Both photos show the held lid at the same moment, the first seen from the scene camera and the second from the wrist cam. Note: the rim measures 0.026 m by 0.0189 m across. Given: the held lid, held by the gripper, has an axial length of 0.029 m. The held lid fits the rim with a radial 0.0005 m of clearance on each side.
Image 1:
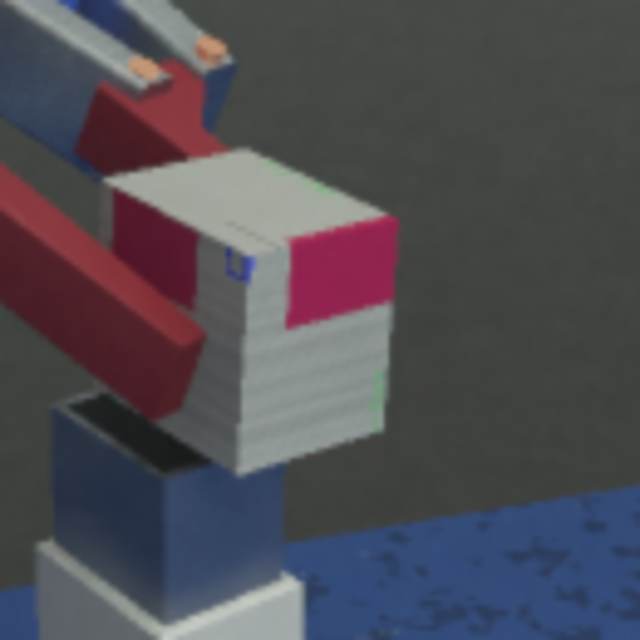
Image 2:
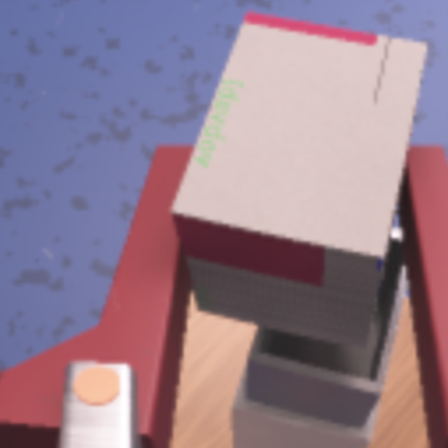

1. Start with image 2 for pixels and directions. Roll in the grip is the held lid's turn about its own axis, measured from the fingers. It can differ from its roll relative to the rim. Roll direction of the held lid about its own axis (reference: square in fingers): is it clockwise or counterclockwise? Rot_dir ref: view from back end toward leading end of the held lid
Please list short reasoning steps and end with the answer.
Across its leading end, its midline runs from [228, 219] to [387, 252]
Square in the fingers, that would run from [224, 236] to [388, 235]
So it's rolled about 14° clockwise
Answer: clockwise
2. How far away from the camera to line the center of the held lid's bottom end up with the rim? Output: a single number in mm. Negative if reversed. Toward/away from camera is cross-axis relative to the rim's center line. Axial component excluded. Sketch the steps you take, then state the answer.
Image 2: leading end at [306, 236], rim at [336, 295]
Image 1: leading end at [236, 409], rim at [165, 420]
Let g be the gap along the axis, d the offset away from image 2's camera, and s the offset to the right in image 2
s ≈ -5.9 mm
In image 2 it looks 7.3 mm out along the axis: 0.4 g + 0.92 d + 0.05 s = 7.3
In image 1 it looks 1.2 mm out along the axis: 0.89 g - 0.36 d - 0.29 s = 1.2
Solving: g = 2.4 mm, d = 7.2 mm
Answer: -7.2
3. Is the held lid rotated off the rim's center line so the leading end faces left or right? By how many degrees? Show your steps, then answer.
Leading end at [306, 236]
20 mm back along its center line: [308, 163]
If it were straight, that would be at [318, 165]
The difference has a component of 10.4 px left
At about 7.98 px/mm, that's 10.4 / 7.98 = 1.3 mm
Its back end leans asin(1.3 / 20) = 4° that way, so its leading end points right
Answer: right, 4 degrees
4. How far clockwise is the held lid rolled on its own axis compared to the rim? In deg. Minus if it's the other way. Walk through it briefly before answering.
Across its leading end, its midline runs from [228, 219] to [387, 252]
Matched to the rim, that would run from [228, 218] to [387, 254]
So it's rolled about 1° counterclockwise
Answer: -1
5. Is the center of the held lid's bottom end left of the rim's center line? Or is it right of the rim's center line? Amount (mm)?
left, 5.9 mm
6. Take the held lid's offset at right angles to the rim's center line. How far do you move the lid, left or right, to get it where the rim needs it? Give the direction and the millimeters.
5.9 mm right
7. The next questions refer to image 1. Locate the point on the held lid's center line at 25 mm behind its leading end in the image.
[246, 228]
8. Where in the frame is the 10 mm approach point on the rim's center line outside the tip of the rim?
[165, 350]
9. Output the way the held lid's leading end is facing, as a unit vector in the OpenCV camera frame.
[-0.06, 0.96, 0.27]
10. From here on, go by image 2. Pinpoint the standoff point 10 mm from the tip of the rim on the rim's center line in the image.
[344, 266]
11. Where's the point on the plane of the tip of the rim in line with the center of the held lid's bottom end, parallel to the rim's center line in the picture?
[305, 243]
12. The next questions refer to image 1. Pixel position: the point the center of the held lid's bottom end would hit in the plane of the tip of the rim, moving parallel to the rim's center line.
[236, 426]
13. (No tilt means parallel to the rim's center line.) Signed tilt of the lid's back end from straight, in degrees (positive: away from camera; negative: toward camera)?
+2°
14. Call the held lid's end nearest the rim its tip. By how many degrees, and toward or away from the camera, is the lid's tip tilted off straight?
2 degrees, toward the camera.
